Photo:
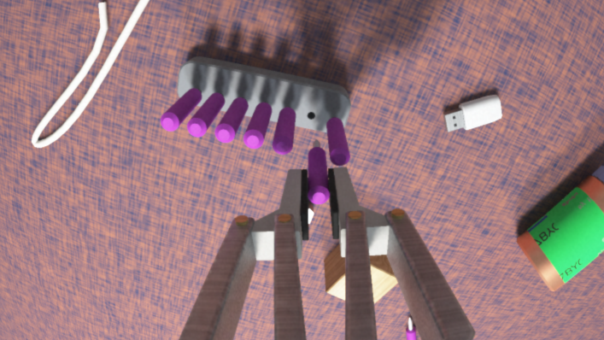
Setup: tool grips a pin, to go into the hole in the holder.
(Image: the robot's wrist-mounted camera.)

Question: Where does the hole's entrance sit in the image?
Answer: (311, 115)
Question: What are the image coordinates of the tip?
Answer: (316, 139)
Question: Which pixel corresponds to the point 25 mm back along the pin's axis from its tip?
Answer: (317, 159)
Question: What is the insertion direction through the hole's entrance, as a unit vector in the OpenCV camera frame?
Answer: [-0.05, -0.41, 0.91]
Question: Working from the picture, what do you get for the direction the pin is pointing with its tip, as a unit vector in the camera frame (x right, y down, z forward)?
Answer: [-0.05, -0.41, 0.91]
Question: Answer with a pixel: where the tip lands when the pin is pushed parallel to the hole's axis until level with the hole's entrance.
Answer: (316, 137)
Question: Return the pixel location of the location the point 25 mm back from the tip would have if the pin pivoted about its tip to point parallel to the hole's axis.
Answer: (317, 159)
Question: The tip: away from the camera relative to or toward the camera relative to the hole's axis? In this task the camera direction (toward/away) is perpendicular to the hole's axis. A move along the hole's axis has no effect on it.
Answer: away
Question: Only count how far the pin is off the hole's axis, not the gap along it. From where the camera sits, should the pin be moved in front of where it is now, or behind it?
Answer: in front
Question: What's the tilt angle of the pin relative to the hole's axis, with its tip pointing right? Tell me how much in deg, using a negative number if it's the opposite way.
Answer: 0
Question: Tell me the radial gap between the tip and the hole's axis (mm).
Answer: 13
